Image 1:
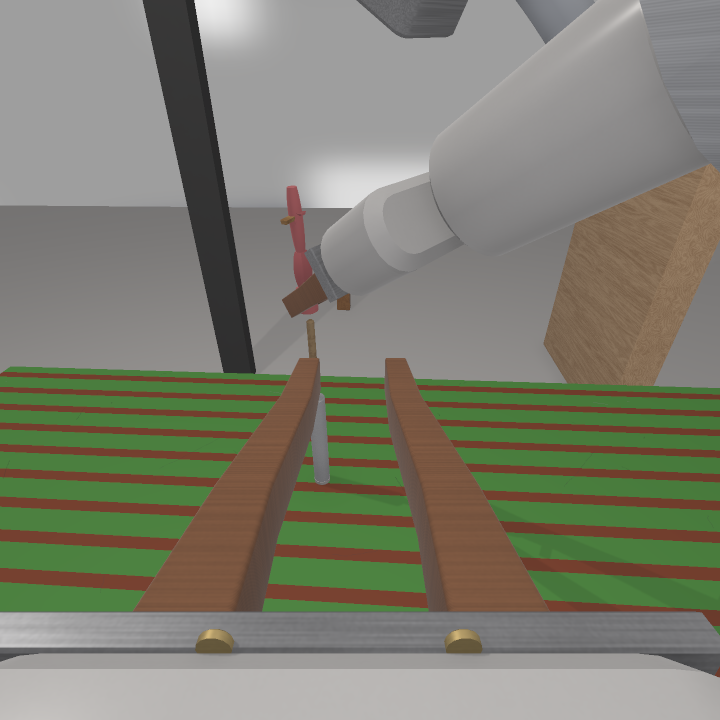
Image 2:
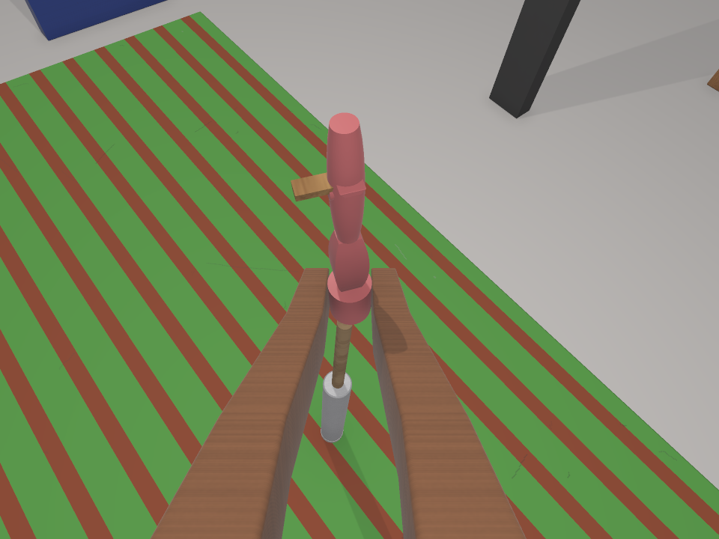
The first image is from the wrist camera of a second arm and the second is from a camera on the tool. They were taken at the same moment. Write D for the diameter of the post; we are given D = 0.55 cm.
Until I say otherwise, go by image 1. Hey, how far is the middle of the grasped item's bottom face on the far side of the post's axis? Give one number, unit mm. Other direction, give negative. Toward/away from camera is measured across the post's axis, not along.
+2.8

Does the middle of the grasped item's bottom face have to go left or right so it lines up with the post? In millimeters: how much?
0.4 mm right

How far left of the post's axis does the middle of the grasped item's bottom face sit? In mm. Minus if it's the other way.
+0.4

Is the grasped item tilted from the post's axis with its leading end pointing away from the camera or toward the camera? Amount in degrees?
3° away

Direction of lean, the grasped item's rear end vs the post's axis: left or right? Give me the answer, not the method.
left

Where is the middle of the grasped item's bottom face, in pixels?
[308, 309]

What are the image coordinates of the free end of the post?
[310, 320]

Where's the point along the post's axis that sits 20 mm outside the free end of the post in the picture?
[307, 292]

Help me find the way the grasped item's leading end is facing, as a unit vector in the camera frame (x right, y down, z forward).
[0.05, 0.81, 0.58]

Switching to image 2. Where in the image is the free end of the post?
[345, 321]

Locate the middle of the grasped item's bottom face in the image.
[350, 306]

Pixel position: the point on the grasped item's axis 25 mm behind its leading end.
[349, 267]

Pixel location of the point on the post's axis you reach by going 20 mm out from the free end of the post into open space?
[348, 293]

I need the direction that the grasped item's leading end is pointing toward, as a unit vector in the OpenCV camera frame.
[0.00, 0.51, 0.86]

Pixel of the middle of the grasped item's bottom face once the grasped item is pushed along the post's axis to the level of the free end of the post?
[349, 314]

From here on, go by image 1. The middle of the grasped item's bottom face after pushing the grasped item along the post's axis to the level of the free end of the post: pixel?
[309, 318]
